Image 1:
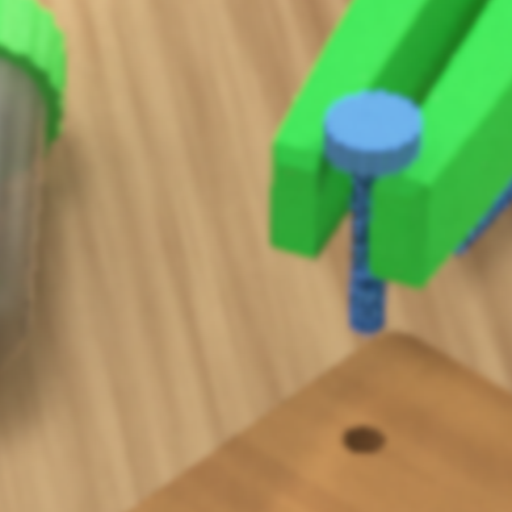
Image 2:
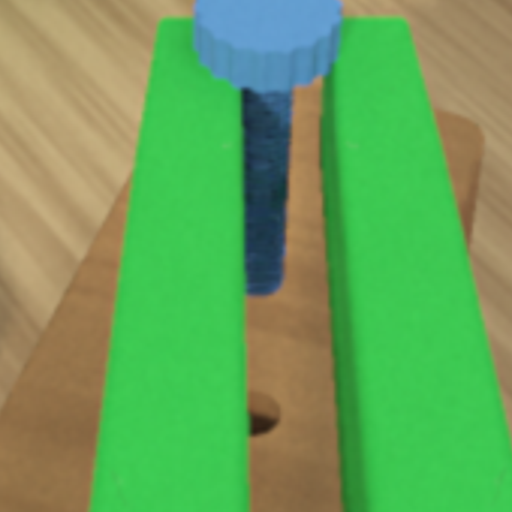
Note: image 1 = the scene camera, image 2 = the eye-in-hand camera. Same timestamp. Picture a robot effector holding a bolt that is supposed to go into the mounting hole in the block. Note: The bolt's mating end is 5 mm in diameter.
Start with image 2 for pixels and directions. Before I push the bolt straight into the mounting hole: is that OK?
Yes. It's lined up and straight, so push it straight in.
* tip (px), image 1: (367, 323)
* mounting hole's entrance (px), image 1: (363, 439)
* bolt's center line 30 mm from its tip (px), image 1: (372, 136)
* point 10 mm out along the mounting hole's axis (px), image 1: (365, 382)
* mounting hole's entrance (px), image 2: (252, 413)
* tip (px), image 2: (257, 279)
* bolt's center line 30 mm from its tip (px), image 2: (267, 29)
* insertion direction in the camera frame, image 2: [0.00, 0.76, 0.66]
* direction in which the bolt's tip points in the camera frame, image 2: [-0.01, 0.75, 0.66]
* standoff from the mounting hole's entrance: 19.8 mm
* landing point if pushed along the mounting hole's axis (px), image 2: (254, 414)
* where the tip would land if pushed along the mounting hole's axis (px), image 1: (362, 438)
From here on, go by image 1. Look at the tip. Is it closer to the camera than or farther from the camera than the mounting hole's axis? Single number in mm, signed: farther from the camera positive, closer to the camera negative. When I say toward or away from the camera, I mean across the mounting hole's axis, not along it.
+0.2
